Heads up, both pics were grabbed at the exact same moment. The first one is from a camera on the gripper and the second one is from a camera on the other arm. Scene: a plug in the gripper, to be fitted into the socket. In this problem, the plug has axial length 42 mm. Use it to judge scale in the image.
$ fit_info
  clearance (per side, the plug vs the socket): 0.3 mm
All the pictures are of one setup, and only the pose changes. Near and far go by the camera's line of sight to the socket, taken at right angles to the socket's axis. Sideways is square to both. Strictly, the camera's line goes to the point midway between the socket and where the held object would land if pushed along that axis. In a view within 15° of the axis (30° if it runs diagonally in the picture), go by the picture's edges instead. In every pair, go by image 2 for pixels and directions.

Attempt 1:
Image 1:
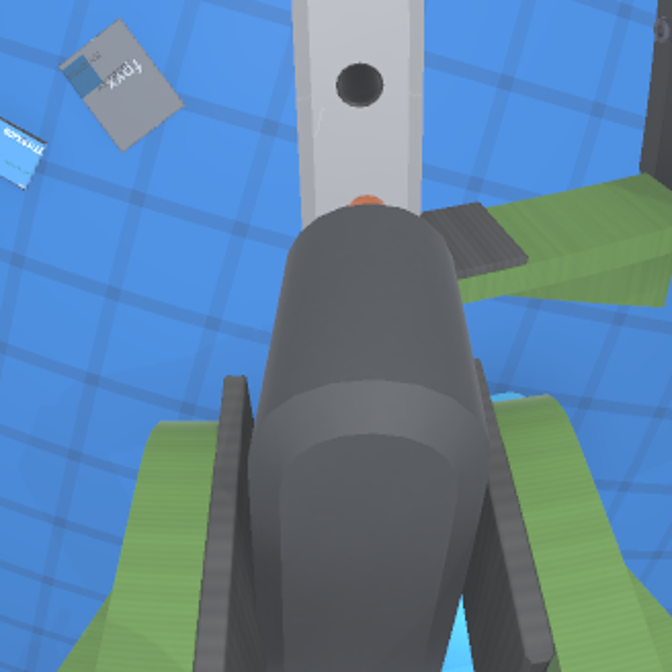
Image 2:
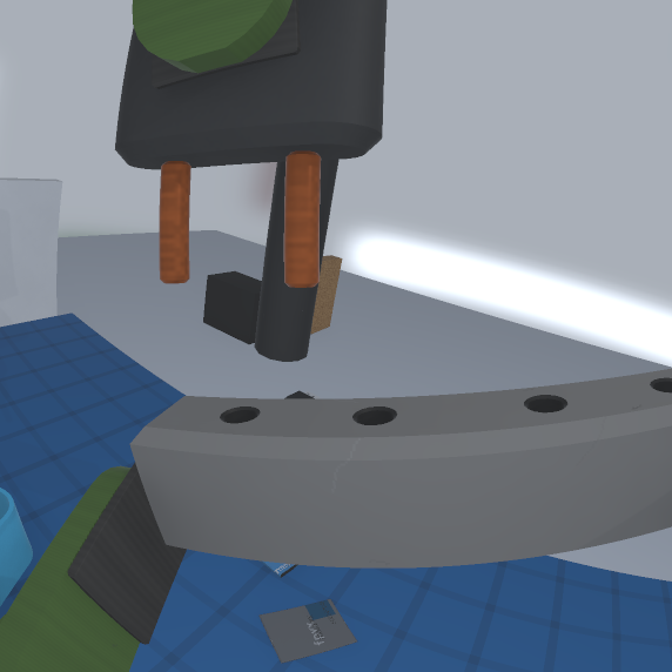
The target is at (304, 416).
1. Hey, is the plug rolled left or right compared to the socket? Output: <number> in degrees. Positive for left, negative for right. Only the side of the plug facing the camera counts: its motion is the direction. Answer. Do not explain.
+2
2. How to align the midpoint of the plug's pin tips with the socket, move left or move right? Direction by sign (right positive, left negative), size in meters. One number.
+0.0069
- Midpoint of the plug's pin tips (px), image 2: (233, 284)

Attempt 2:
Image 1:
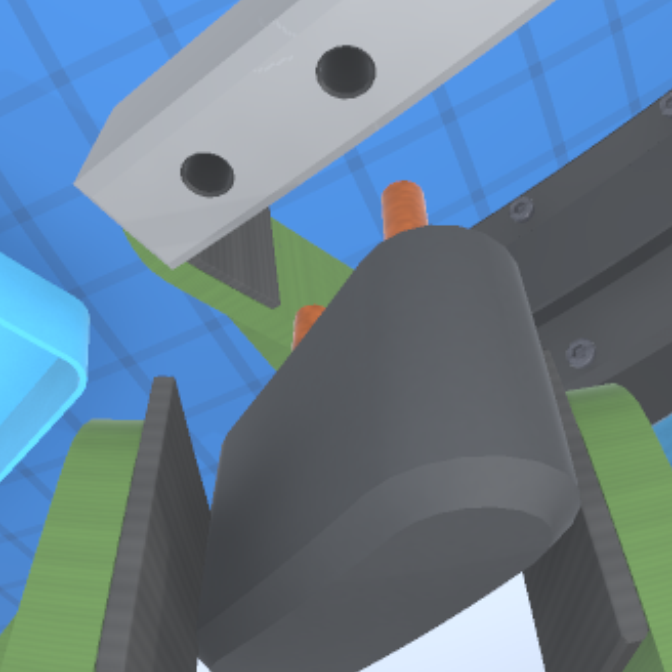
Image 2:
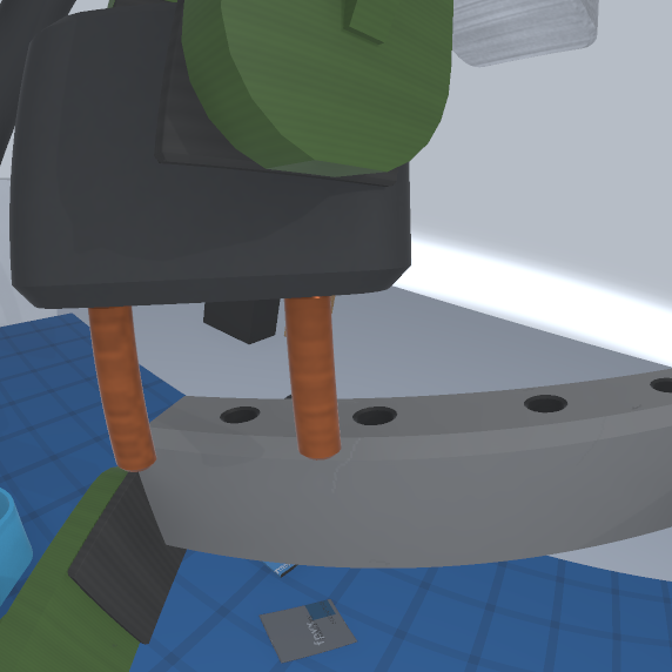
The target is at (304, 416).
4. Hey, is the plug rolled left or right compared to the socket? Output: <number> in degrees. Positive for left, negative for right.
-21
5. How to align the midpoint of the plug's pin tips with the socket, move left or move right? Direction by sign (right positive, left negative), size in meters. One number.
+0.0098
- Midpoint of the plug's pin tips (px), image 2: (226, 461)

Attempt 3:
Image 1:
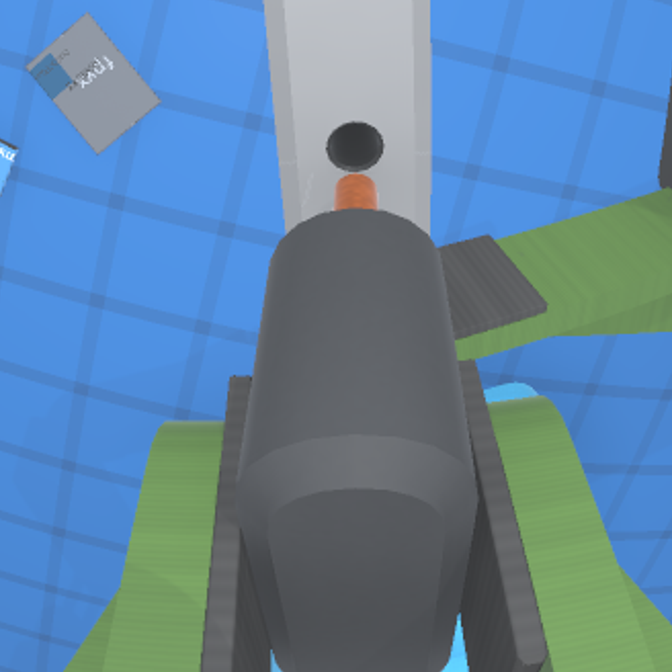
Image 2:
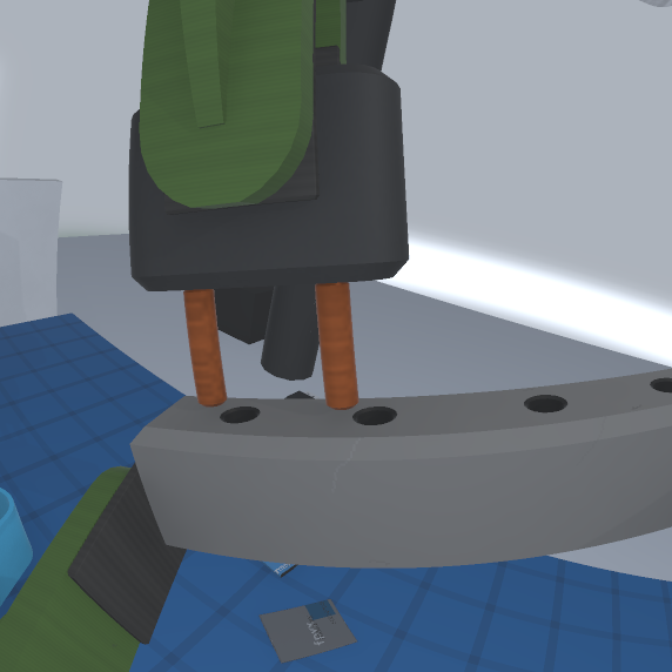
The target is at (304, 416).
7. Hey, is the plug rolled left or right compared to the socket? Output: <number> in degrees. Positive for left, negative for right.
0
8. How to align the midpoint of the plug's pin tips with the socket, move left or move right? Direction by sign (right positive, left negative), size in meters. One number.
+0.0038
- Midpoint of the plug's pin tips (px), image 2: (274, 405)

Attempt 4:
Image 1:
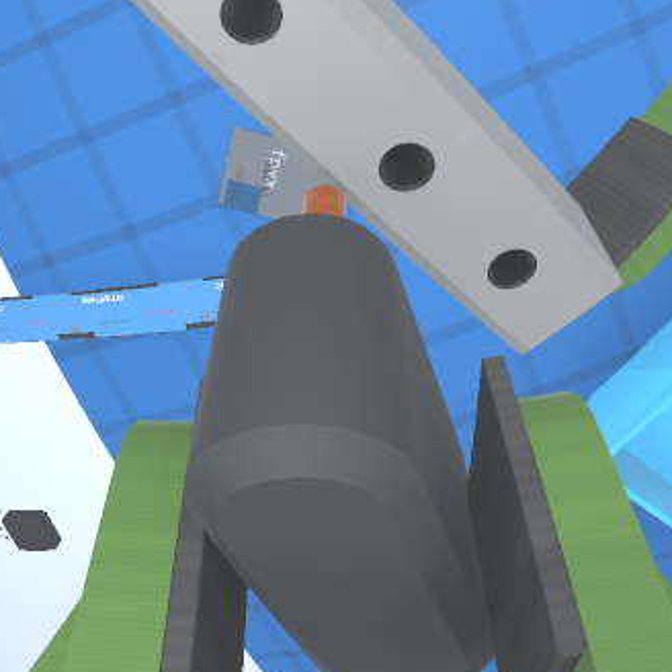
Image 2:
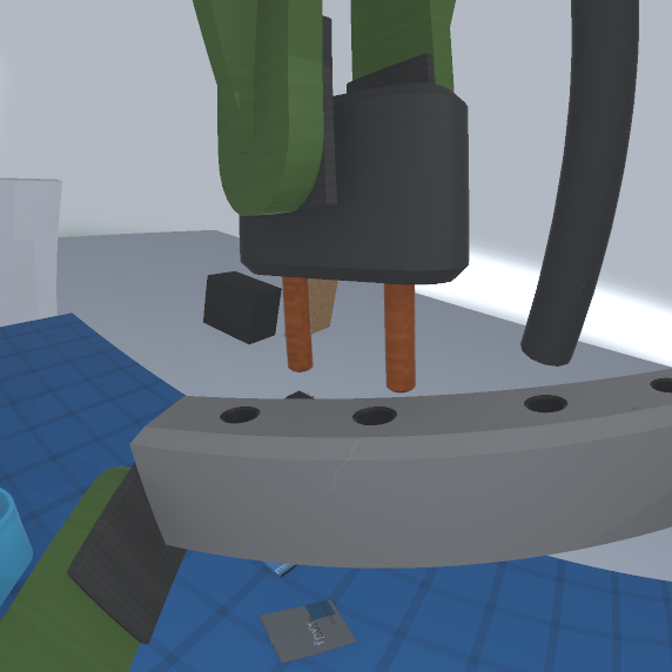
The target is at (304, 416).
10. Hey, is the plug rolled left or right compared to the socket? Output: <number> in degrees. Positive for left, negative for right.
+24
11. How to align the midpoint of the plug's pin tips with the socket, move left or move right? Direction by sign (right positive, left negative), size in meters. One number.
-0.0069
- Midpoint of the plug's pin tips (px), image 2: (347, 378)

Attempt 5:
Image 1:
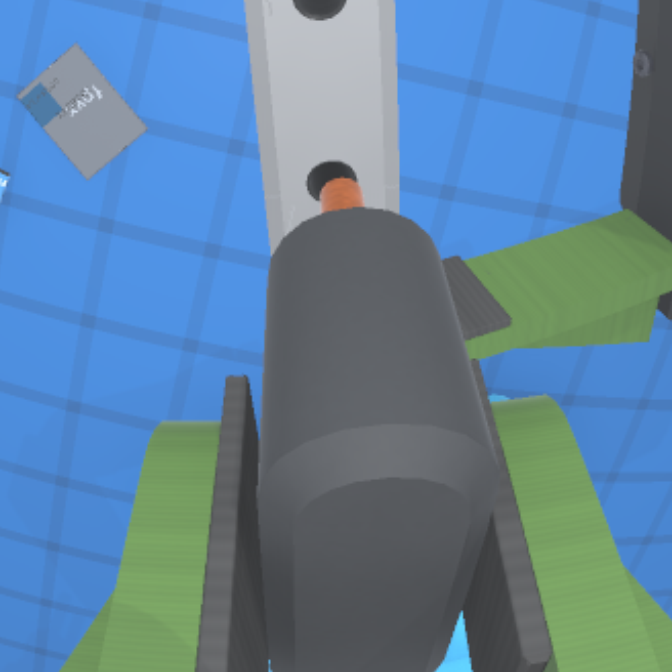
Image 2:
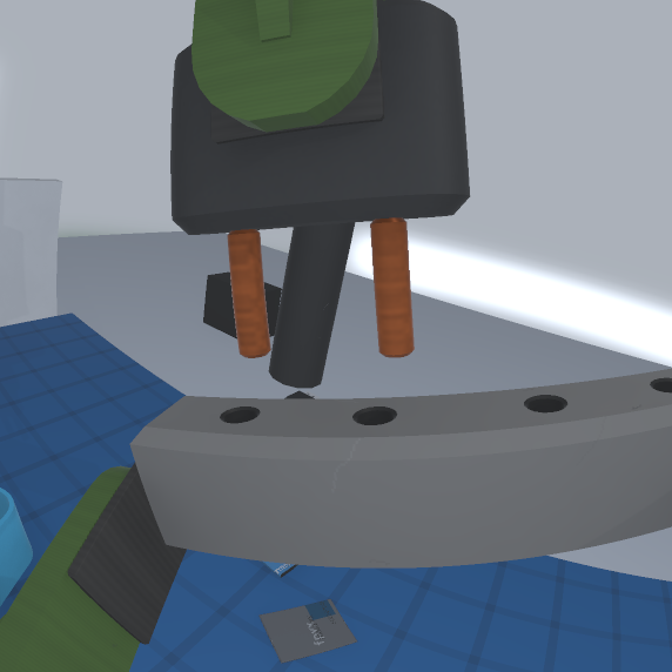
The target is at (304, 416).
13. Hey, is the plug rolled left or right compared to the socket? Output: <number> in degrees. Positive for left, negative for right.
+4
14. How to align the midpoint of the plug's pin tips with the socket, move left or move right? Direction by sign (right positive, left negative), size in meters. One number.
-0.0034
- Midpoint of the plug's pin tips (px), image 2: (322, 355)

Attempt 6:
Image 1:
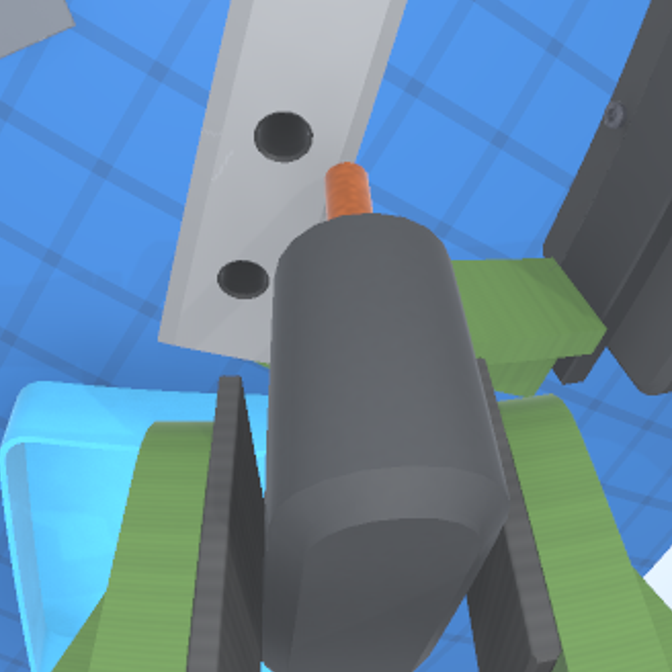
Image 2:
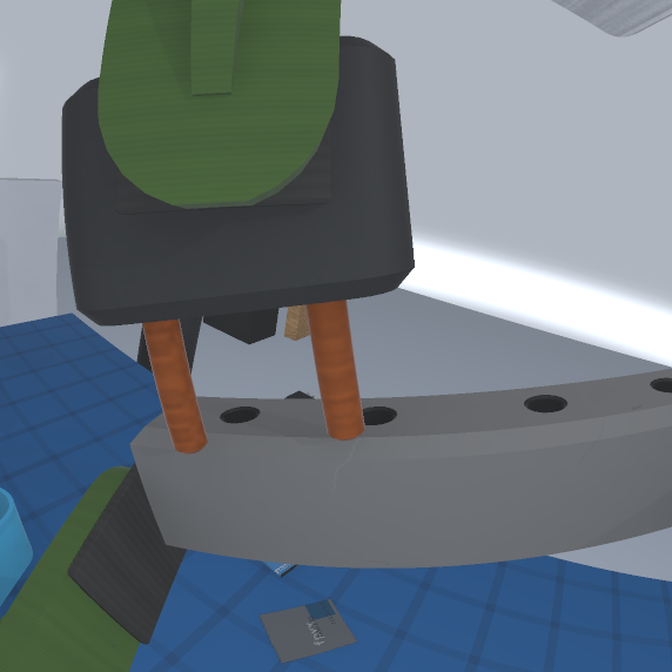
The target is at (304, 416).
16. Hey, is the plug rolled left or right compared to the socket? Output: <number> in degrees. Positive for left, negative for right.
-11
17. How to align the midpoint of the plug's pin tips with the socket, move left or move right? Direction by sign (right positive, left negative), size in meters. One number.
+0.0053
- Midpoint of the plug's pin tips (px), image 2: (266, 442)
